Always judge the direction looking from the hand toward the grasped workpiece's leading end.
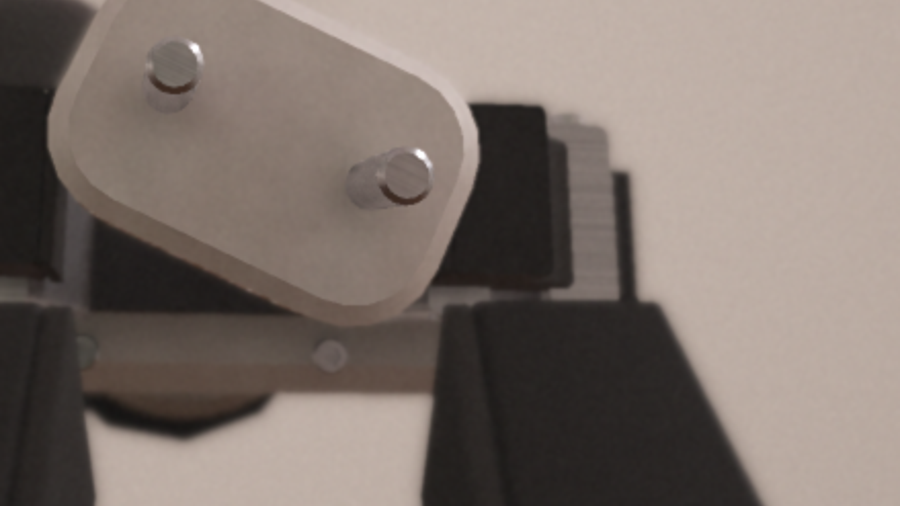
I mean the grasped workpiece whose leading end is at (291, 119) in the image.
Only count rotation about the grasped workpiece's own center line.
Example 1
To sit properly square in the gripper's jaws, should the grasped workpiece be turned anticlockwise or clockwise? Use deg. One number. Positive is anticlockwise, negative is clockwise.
-24

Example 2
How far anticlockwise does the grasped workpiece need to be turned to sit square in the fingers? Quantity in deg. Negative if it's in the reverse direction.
-24
